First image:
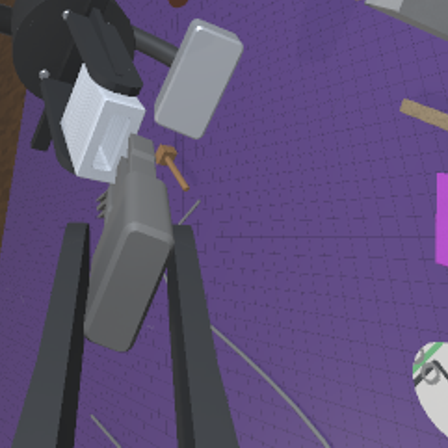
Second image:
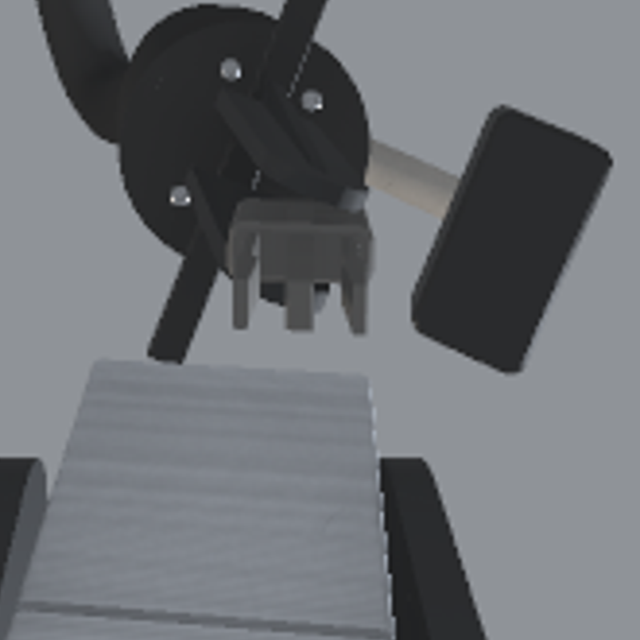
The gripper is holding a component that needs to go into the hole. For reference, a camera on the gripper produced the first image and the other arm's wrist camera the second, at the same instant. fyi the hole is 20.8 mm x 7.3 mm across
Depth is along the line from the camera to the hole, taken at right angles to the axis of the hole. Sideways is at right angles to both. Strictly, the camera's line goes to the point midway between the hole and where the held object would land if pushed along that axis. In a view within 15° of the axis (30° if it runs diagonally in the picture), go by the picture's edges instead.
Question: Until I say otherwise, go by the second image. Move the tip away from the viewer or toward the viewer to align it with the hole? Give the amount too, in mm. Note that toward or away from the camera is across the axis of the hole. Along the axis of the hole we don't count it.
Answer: toward, 4.4 mm

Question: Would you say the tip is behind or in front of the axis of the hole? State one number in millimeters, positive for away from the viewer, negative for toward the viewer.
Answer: 4.4

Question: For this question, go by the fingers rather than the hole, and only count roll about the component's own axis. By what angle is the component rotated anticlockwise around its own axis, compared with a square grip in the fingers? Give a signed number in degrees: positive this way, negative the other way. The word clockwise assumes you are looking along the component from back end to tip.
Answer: -20.5

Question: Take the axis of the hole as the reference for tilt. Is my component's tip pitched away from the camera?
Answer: No.

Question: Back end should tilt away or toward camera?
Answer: toward

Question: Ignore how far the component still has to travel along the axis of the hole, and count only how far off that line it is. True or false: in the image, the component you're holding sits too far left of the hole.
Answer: False

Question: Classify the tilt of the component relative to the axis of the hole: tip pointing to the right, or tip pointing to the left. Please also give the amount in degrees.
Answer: left, 0.9°
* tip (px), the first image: (130, 165)
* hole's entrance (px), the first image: (111, 142)
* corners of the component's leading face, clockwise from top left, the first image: (130, 132), (153, 141), (129, 198), (107, 190)
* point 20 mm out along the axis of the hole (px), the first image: (126, 174)
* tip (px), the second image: (299, 307)
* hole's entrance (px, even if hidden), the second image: (229, 427)
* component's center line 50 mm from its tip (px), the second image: (300, 226)
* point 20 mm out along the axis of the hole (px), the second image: (240, 316)
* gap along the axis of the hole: 29.5 mm
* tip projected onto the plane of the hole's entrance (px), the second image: (298, 467)
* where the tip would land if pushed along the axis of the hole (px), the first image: (106, 120)
